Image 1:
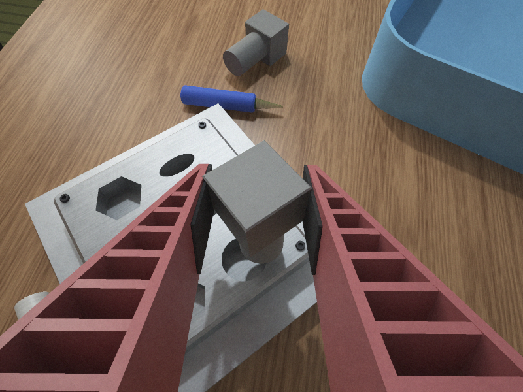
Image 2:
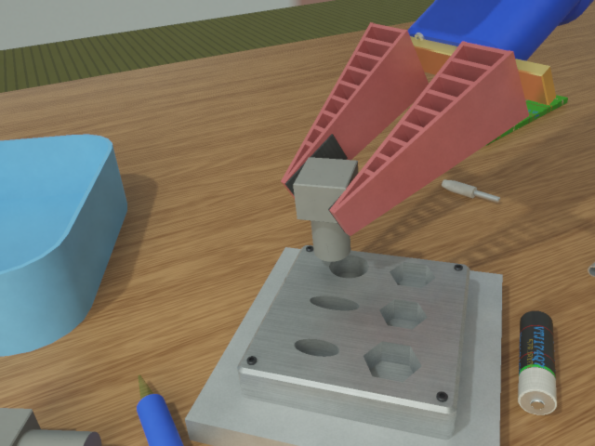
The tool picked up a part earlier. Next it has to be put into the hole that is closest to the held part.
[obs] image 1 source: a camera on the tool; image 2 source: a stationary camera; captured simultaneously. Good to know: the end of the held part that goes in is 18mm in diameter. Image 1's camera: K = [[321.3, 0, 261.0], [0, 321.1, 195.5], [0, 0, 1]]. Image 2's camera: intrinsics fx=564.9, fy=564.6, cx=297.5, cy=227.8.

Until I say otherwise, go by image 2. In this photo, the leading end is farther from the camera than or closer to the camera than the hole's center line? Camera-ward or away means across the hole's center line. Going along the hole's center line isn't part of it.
farther
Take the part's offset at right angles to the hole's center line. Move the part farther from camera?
No
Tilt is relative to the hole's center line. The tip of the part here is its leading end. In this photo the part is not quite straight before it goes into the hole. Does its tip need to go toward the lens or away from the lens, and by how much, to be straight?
Toward the lens, 5°
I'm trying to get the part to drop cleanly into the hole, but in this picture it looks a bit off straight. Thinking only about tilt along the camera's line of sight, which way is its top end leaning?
Toward the camera
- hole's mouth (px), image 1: [244, 258]
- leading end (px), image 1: [261, 242]
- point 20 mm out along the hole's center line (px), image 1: [242, 243]
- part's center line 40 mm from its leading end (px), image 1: [256, 189]
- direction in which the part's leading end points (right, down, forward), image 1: [0.04, 0.53, 0.85]
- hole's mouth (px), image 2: [349, 266]
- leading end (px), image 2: [332, 249]
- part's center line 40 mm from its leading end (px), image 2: [326, 180]
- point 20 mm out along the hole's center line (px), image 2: [348, 231]
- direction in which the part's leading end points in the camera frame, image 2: [0.10, 0.80, 0.60]
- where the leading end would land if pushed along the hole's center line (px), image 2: [332, 263]
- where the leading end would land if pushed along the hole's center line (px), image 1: [261, 248]
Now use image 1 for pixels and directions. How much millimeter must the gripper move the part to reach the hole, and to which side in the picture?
7.5 mm to the left
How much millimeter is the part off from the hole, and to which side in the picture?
7.5 mm to the right
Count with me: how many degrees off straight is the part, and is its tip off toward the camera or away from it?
5 degrees, toward the camera.
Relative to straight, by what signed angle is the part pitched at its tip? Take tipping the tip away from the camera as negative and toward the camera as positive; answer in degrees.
+5°
